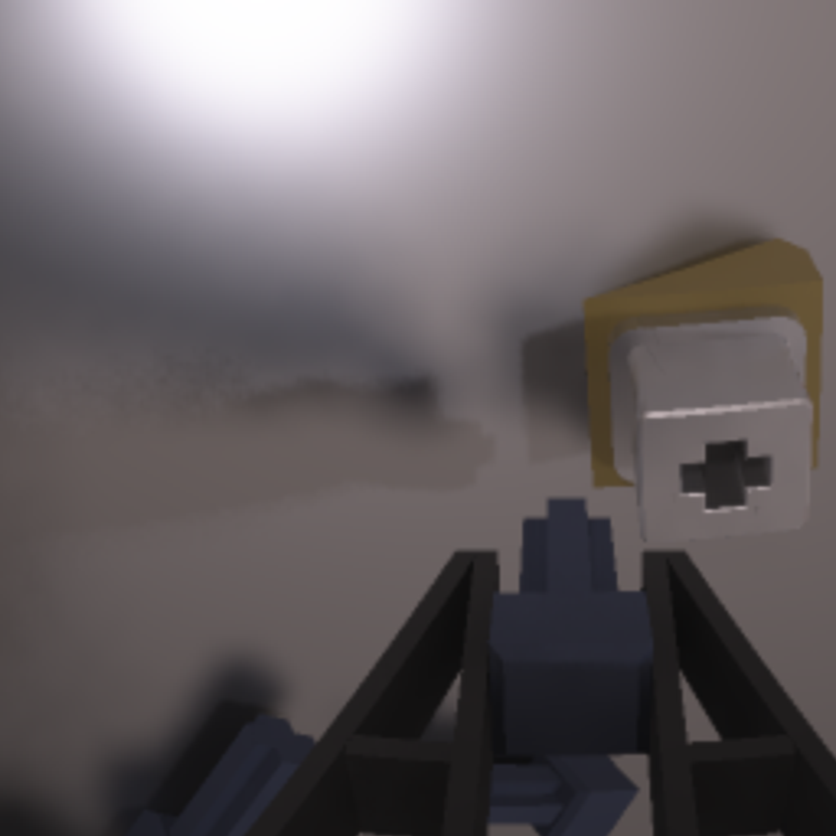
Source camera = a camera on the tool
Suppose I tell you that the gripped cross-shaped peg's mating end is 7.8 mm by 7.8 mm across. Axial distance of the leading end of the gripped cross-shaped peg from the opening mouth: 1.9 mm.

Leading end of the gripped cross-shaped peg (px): [567, 532]
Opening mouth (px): [726, 476]
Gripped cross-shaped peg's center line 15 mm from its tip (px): [568, 612]
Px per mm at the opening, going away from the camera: 8.1
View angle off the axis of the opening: 36°
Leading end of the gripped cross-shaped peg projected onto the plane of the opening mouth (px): [567, 521]
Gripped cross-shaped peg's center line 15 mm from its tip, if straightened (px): [567, 637]

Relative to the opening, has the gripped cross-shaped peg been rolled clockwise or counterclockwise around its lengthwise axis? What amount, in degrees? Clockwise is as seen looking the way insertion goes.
3° clockwise

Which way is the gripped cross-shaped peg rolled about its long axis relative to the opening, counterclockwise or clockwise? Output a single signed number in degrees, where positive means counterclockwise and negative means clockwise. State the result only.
-3

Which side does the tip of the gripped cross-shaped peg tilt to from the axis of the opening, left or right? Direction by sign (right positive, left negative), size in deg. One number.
-2

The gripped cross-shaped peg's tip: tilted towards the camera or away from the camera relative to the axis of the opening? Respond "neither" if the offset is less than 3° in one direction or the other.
Away

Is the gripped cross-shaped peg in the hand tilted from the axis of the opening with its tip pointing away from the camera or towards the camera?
Away

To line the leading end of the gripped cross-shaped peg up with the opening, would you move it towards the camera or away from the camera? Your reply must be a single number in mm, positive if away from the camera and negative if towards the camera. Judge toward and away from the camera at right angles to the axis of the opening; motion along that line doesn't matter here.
-3.3

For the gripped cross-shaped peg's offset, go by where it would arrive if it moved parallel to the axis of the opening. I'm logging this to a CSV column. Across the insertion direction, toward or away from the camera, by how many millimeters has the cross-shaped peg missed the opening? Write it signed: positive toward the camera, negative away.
-3.3

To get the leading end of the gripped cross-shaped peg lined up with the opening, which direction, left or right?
Right
